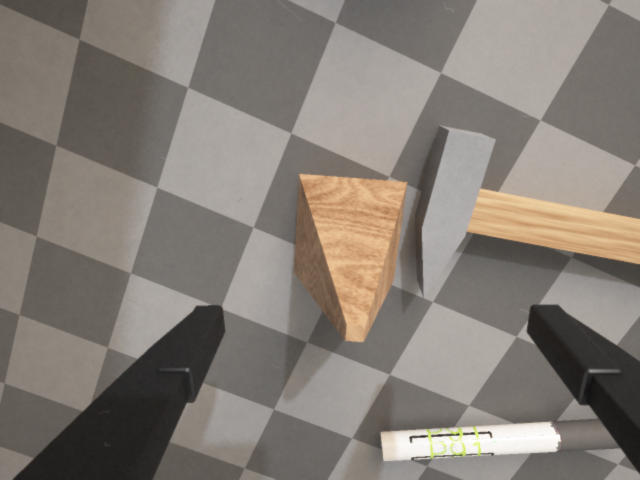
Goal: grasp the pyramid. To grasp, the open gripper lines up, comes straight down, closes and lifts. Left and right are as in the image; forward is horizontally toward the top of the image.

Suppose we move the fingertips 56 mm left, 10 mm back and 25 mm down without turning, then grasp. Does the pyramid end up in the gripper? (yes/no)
no

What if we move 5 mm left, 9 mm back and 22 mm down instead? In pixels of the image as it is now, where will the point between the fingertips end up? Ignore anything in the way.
(353, 309)

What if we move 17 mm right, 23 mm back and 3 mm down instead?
(422, 379)

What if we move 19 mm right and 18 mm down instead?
(425, 292)

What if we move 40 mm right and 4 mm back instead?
(508, 332)
